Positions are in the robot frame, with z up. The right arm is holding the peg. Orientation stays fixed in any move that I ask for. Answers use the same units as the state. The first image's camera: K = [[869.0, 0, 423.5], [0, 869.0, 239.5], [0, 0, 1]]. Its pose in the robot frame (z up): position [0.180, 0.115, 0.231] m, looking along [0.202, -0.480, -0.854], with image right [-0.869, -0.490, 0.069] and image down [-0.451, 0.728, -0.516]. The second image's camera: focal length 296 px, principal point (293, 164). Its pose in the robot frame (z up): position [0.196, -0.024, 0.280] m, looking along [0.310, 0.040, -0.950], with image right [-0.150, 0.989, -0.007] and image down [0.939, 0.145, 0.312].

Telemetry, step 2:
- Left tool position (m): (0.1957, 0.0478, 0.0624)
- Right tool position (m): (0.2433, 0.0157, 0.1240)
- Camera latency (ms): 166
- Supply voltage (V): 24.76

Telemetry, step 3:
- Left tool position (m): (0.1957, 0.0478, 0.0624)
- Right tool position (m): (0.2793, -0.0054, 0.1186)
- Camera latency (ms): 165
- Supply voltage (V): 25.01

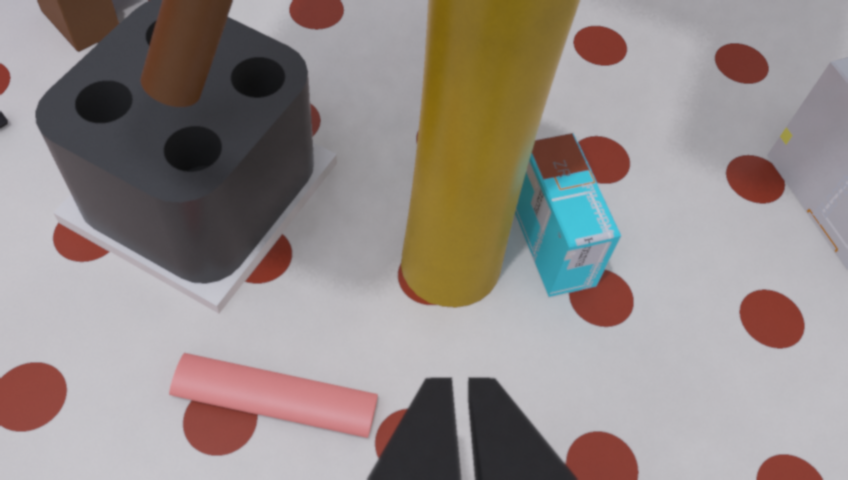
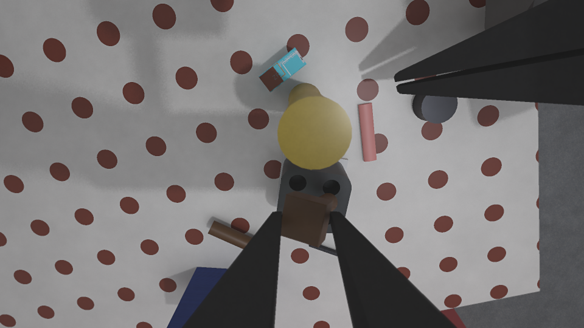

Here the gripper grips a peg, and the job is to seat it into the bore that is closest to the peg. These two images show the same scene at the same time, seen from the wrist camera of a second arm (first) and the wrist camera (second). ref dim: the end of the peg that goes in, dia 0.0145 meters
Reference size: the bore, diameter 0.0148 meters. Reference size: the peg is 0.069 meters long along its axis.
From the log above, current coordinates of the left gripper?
(0.1957, 0.0478, 0.0624)
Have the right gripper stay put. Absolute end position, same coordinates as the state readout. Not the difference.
(0.2793, -0.0054, 0.1186)
